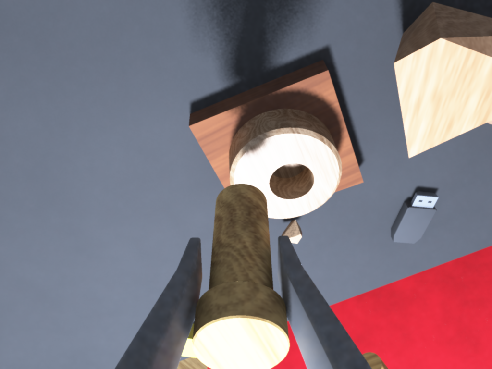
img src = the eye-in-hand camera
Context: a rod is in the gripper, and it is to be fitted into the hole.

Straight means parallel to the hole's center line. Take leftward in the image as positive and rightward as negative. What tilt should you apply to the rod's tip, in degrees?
2.6°

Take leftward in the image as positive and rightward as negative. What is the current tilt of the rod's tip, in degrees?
-2.6°

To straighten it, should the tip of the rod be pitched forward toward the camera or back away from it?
The tip should be pitched forward toward the camera.

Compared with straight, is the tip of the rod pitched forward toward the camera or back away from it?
The tip is pitched back away from the camera.

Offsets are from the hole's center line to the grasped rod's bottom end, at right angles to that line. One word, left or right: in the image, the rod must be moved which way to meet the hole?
right

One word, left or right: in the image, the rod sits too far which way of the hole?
left

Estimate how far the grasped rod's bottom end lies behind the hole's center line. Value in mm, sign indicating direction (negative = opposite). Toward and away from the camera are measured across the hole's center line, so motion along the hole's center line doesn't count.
-15.5

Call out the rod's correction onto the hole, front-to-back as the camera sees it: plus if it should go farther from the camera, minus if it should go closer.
+15.5 mm
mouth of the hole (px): (291, 181)
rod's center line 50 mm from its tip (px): (241, 295)
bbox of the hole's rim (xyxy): [269, 163, 314, 199]
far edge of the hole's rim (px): (293, 199)
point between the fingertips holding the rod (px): (239, 258)
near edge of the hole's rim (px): (289, 163)
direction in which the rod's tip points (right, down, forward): [-0.01, -0.58, 0.81]
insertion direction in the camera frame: [-0.06, -0.61, 0.79]
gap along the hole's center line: 29.8 mm
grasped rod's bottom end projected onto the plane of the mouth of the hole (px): (238, 164)
